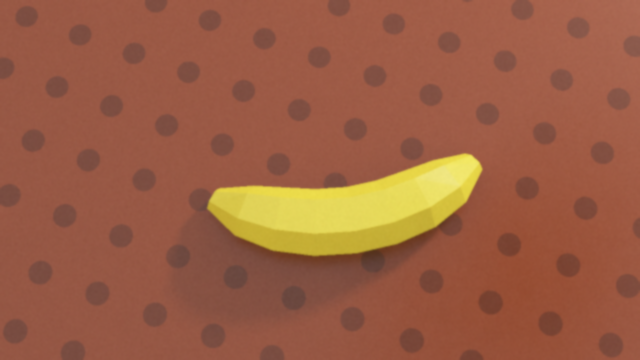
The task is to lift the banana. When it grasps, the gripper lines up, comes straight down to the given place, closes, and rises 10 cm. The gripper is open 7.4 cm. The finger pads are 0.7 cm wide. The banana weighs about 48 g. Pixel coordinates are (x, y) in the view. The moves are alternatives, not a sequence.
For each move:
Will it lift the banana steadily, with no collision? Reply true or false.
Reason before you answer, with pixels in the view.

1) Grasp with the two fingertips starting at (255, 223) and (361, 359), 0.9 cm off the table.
Way in: a finger hits the banana at (259, 213).
Answer: false

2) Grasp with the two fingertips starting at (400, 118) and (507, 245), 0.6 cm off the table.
Way in: clear.
The fingers overlap it by 1.4 cm from their tips.
Width at the pads: 2.3 cm
Once gripped, the pads press on it about 10° from head-on.
Weight: about 48 g
Center of mass: (349, 210), 4.7 cm horizontally from the middle of where it's gripped
The pads can hold that.
Answer: true
